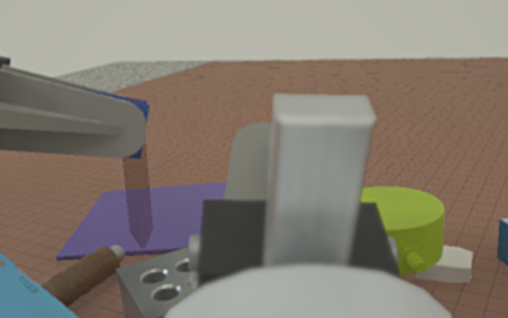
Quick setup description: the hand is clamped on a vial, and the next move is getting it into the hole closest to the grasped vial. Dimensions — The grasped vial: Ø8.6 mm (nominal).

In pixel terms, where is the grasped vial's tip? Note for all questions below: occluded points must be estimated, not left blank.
(142, 246)
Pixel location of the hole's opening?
(154, 276)
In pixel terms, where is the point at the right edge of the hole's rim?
(166, 273)
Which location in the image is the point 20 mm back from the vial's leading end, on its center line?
(138, 199)
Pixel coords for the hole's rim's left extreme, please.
(141, 278)
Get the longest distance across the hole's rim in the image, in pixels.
25
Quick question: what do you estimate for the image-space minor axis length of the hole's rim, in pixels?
12
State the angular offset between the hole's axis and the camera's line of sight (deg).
61
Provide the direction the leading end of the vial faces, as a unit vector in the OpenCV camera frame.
[0.01, 0.92, 0.39]
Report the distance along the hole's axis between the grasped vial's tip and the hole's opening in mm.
13.4 mm
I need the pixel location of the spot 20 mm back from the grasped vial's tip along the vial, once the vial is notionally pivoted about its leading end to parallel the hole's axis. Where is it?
(134, 198)
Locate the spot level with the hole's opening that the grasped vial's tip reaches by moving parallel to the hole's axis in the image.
(148, 277)
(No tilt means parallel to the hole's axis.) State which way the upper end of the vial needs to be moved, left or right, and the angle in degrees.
Left, 4 degrees
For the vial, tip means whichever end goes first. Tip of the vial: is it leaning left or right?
Left.
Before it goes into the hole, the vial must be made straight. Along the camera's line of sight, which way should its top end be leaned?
Away from the camera
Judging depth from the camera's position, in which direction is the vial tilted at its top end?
Toward the camera's position
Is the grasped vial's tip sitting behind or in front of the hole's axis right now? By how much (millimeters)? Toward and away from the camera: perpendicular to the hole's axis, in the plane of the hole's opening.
0.0 mm
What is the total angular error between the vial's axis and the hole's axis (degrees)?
6
